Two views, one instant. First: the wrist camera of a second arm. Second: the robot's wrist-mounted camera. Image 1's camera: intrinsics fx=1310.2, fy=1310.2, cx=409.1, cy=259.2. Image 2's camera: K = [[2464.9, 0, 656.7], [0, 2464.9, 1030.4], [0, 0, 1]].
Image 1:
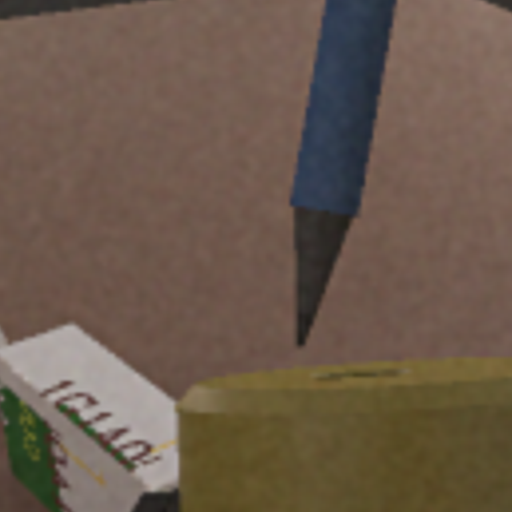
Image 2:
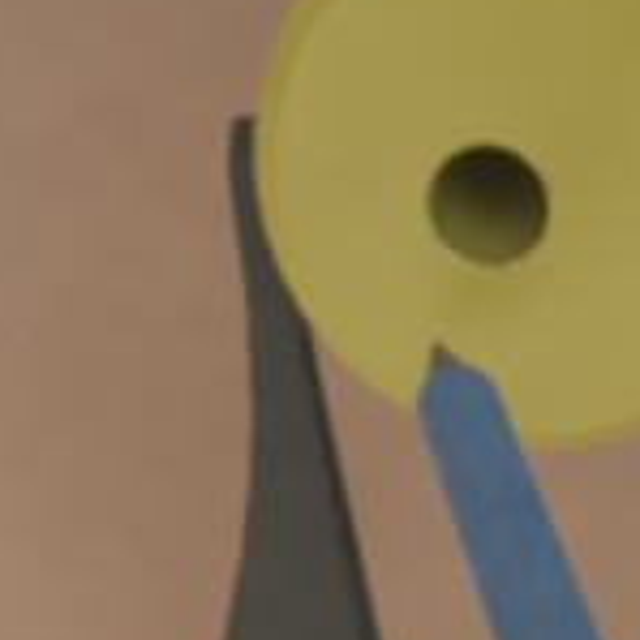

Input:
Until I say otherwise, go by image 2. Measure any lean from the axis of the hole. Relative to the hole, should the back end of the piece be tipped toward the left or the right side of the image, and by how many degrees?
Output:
Toward the left side, 13 degrees

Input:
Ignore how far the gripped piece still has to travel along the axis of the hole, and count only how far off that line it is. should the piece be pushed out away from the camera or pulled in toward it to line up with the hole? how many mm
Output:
pulled in toward the camera, 12.1 mm

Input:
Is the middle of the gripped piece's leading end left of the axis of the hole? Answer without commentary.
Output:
Yes

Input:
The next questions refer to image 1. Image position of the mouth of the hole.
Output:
(361, 373)

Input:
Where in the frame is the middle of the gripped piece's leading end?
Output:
(300, 346)

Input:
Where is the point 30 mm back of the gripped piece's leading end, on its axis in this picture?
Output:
(351, 57)

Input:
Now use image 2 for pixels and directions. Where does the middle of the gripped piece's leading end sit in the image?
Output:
(436, 346)

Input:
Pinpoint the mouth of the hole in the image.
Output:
(488, 207)

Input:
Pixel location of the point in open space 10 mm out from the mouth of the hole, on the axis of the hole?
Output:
(479, 244)

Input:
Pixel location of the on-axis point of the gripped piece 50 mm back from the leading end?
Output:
(527, 590)

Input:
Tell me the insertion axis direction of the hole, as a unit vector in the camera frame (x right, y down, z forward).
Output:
[0.02, -0.58, 0.81]

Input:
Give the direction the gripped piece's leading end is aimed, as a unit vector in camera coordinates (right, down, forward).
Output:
[-0.21, -0.58, 0.79]

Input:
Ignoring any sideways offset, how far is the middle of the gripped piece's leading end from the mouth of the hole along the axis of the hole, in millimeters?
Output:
3.7 mm

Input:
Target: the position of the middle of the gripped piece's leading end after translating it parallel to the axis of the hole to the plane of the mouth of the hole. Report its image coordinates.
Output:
(439, 331)

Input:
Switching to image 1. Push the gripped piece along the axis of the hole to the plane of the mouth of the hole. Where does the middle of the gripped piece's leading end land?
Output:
(301, 383)

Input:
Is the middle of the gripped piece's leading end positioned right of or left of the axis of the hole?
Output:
Left
